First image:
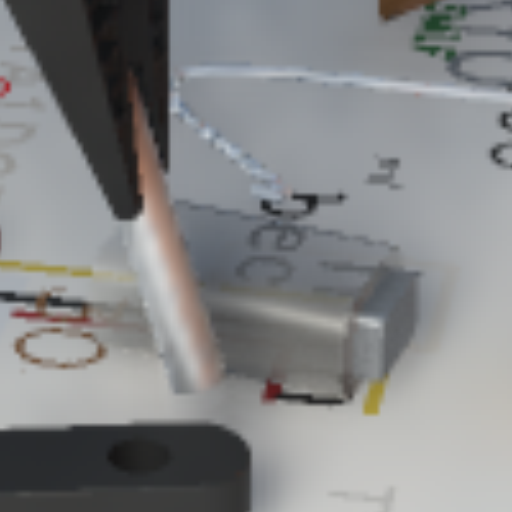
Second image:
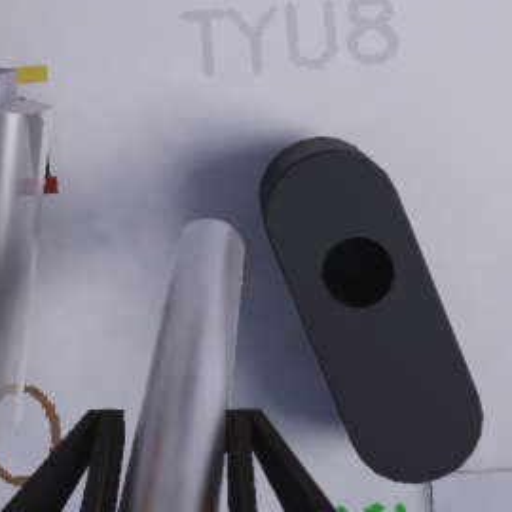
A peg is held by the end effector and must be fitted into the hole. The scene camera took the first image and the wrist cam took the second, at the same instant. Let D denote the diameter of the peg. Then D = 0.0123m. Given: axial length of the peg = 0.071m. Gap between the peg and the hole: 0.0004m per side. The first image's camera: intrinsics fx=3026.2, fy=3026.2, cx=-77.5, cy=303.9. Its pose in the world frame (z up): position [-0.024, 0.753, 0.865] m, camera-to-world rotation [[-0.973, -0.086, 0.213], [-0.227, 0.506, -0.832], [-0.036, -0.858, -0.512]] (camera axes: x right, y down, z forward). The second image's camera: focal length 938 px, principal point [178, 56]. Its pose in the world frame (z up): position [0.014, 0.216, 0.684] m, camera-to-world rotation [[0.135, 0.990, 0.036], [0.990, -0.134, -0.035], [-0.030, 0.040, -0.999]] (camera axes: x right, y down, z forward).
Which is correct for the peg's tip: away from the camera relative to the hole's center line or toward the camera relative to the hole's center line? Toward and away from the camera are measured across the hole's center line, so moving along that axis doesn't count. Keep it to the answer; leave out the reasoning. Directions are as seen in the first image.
away
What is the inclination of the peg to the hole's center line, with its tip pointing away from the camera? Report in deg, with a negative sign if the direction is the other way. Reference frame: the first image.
-10.9
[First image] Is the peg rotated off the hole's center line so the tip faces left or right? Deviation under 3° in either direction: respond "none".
right
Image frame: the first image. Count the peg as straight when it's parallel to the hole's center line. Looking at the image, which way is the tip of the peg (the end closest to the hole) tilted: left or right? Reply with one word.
right
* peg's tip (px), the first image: [199, 381]
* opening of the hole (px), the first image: [139, 455]
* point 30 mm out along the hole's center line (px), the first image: [139, 332]
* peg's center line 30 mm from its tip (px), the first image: [158, 253]
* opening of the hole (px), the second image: [358, 272]
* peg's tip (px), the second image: [210, 248]
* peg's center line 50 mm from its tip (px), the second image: [176, 464]
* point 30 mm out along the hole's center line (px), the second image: [390, 327]
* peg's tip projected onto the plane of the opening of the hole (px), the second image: [209, 244]
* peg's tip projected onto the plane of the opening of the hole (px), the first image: [198, 393]
